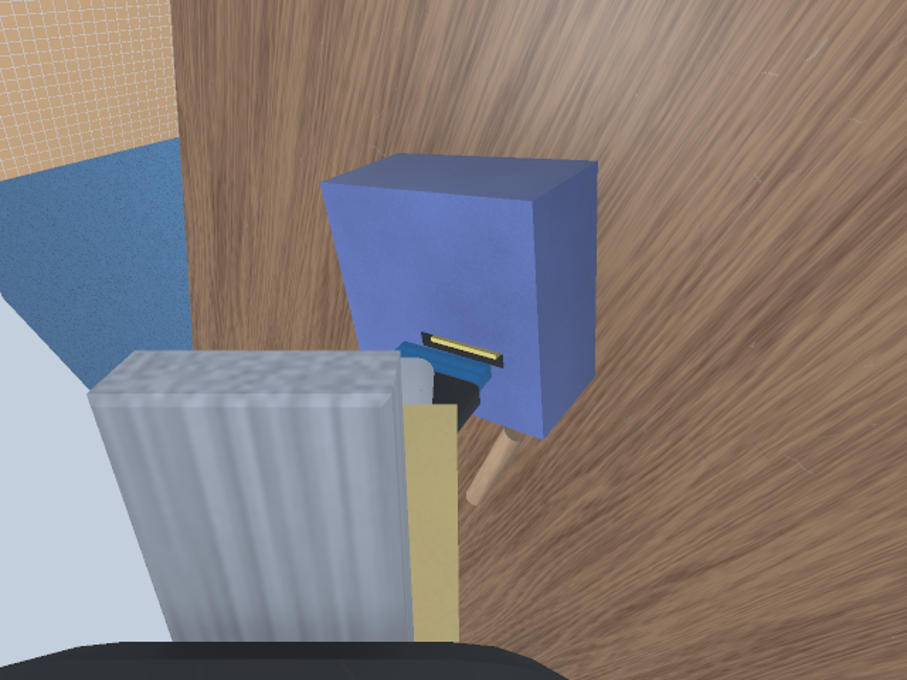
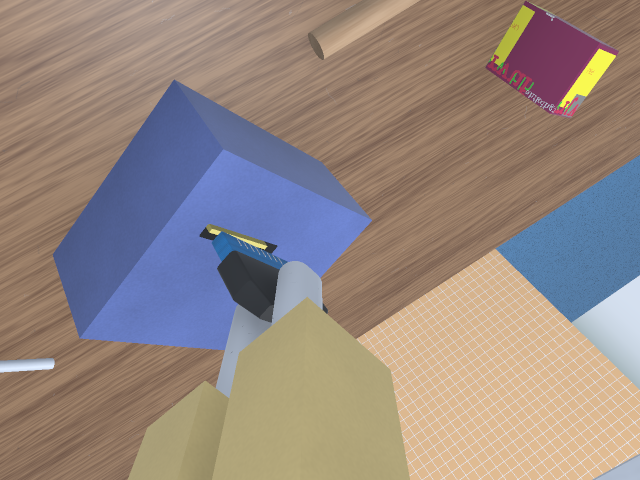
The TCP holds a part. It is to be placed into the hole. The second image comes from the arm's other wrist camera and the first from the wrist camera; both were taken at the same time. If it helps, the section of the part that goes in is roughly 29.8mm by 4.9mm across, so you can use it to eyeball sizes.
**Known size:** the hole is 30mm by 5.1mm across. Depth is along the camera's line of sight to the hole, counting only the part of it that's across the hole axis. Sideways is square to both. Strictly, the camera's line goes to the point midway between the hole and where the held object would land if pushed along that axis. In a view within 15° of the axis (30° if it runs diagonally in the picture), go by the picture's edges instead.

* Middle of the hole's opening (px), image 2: (241, 241)
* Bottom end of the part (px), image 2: (252, 253)
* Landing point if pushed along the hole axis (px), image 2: (244, 241)
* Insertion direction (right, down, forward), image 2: [-0.50, -0.66, 0.57]
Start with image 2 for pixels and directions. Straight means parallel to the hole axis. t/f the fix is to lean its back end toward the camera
false
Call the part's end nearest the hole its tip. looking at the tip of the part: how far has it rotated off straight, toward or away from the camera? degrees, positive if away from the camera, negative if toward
+6°
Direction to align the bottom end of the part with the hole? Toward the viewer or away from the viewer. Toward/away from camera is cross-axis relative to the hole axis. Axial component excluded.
Toward
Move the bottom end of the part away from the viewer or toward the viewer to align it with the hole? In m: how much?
0.0009 m toward
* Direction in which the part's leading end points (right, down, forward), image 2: [-0.46, -0.61, 0.65]
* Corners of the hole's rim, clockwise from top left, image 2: (208, 223), (278, 245), (268, 256), (198, 236)
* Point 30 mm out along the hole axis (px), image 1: (394, 404)
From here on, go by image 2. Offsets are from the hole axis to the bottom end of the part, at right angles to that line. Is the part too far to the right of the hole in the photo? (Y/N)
Y
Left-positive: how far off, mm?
-1.0 mm
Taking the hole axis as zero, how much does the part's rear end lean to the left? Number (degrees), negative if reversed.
1
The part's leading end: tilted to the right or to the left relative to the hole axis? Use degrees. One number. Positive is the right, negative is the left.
1
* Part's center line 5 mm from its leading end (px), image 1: (437, 367)
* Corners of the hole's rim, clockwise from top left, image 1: (420, 331), (502, 353), (504, 368), (423, 345)
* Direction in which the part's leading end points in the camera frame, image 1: [0.50, -0.52, 0.69]
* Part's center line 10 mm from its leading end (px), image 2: (265, 274)
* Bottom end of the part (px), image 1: (446, 358)
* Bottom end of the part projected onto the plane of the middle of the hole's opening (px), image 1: (457, 349)
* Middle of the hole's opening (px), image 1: (460, 349)
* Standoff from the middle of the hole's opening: 0.0054 m
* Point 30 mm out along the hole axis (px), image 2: (286, 314)
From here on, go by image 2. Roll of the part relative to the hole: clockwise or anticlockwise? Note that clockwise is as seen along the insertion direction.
Clockwise
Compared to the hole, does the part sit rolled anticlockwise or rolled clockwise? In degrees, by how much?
4° clockwise
